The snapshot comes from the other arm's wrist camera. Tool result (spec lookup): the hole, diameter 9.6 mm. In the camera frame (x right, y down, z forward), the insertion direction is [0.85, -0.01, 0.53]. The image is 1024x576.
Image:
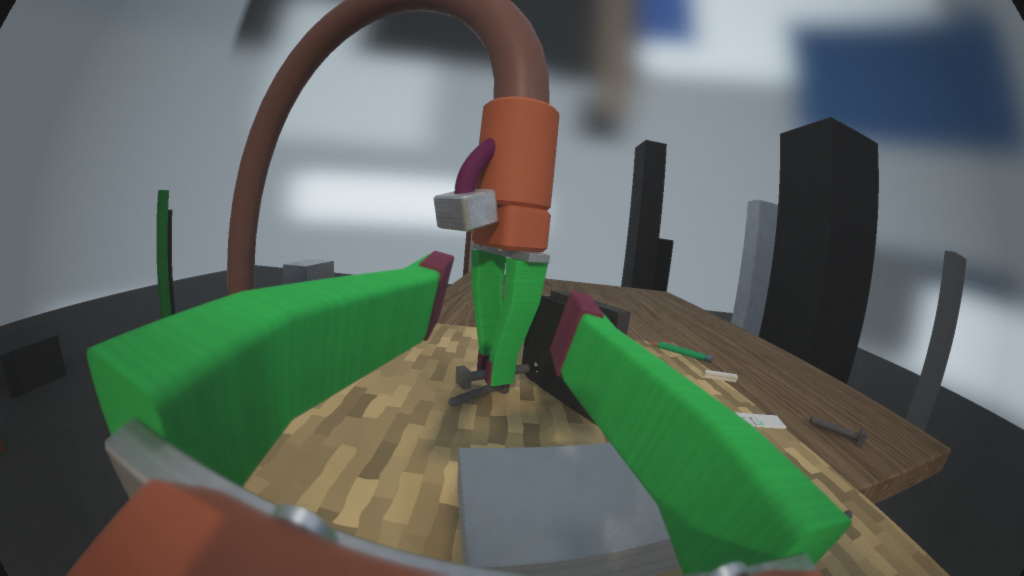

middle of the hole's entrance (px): (534, 367)
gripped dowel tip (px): (529, 367)
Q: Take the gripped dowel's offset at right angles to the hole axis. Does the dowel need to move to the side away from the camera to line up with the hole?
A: No
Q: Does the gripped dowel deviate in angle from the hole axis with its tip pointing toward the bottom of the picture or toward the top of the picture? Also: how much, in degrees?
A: 0 degrees
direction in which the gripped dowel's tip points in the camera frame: [0.86, -0.02, 0.52]
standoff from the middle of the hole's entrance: 1.6 mm
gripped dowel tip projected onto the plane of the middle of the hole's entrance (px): (531, 367)
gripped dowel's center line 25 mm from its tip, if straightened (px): (505, 371)
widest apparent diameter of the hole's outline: 11 px
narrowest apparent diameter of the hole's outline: 6 px
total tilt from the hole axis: 1 degree
